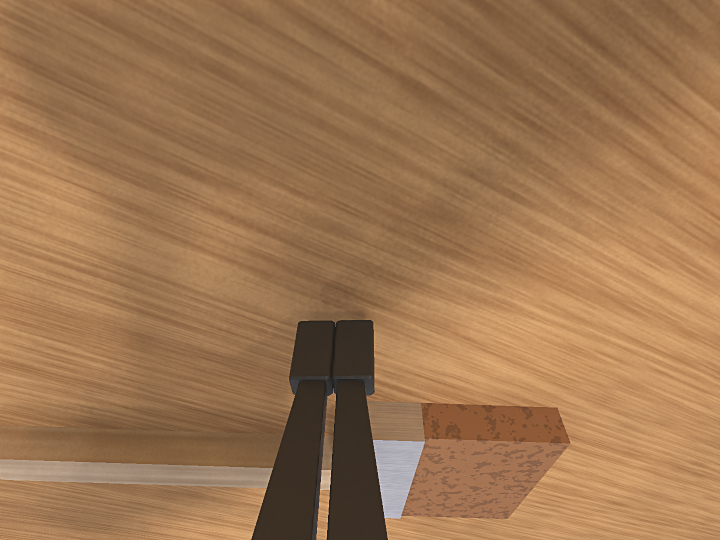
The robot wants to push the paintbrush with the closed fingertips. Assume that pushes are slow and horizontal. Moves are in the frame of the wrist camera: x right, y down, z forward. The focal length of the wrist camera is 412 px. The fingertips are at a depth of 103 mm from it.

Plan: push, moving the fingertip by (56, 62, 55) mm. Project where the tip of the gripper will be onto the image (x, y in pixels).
(490, 470)

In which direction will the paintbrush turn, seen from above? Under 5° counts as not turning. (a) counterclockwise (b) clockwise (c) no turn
b

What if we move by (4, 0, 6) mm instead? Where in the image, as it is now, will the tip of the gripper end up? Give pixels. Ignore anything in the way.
(353, 326)
